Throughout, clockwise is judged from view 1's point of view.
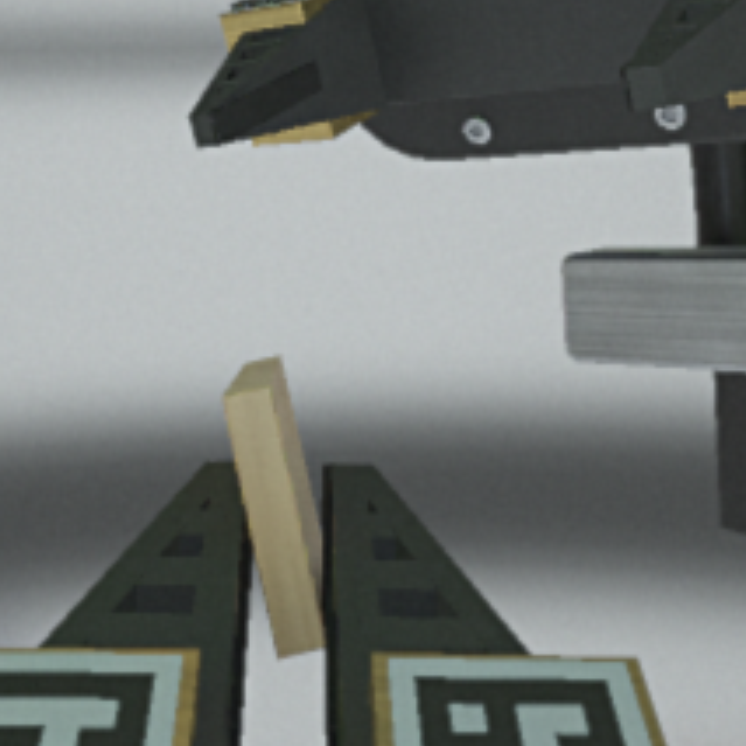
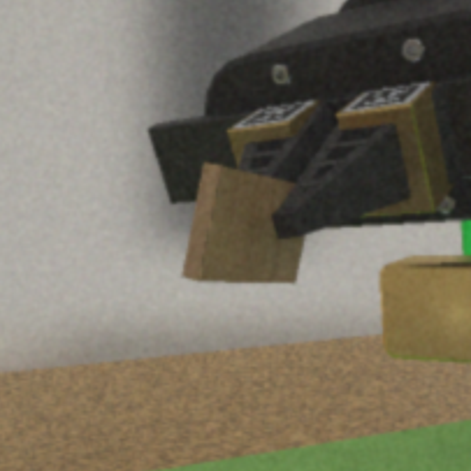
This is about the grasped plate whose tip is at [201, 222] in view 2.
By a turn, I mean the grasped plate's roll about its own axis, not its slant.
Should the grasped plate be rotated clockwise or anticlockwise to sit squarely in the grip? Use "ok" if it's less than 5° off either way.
clockwise
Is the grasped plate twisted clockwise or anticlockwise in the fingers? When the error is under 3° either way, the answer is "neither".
anticlockwise
